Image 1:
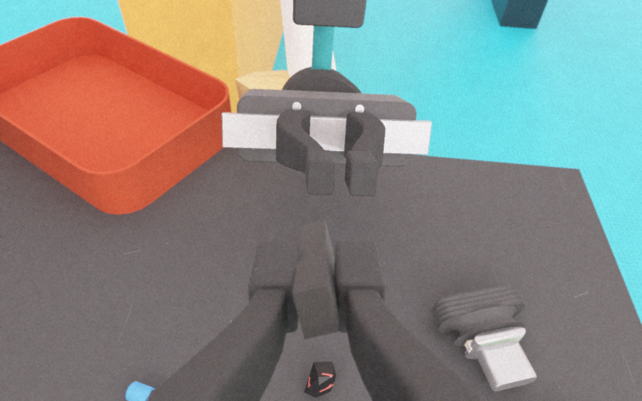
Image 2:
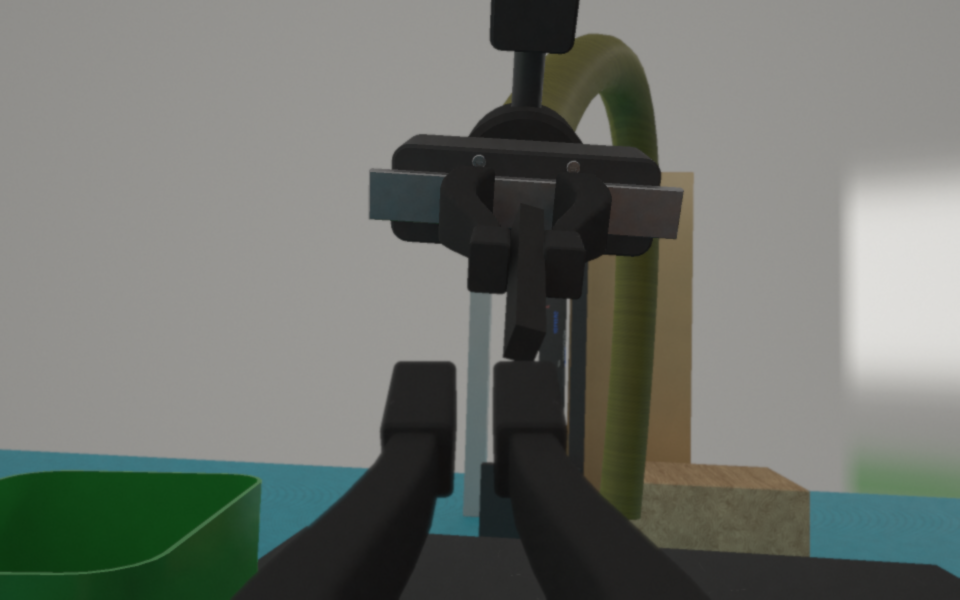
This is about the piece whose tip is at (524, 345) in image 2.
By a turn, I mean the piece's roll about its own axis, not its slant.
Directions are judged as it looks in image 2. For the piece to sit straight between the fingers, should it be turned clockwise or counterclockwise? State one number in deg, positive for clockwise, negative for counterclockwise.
-14
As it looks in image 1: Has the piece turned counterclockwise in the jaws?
yes
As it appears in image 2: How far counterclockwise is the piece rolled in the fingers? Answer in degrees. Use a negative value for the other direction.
-14
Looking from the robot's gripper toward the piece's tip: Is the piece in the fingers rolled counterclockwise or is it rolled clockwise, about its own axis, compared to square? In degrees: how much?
14° counterclockwise
